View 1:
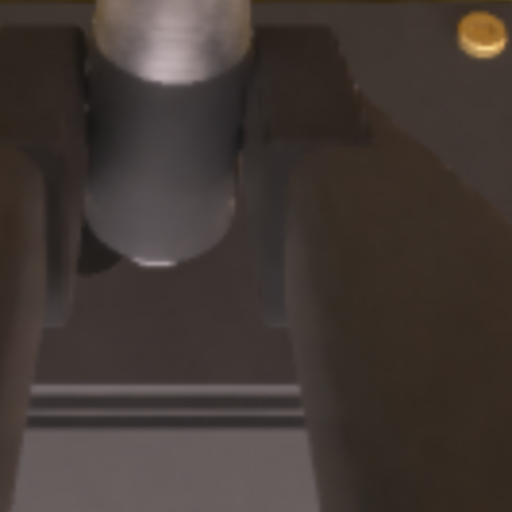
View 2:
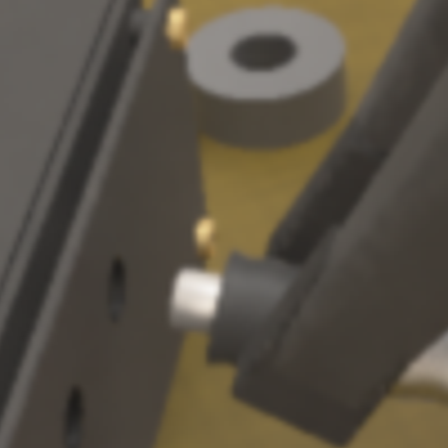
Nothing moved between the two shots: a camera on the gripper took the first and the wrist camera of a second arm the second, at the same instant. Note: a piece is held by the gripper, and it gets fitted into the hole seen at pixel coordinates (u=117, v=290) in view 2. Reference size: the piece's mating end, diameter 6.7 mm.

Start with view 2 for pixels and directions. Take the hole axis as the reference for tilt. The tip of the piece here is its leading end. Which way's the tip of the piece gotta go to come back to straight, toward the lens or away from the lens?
Away
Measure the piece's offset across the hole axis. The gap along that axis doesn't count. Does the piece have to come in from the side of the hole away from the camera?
No
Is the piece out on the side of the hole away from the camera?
No
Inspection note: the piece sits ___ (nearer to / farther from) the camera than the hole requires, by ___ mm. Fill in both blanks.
Nearer to, 8 mm
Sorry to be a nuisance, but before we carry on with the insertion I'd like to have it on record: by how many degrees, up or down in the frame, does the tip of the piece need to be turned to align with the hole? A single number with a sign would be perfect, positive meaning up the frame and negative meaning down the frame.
-10.0°
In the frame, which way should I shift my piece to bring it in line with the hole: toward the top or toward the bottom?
top
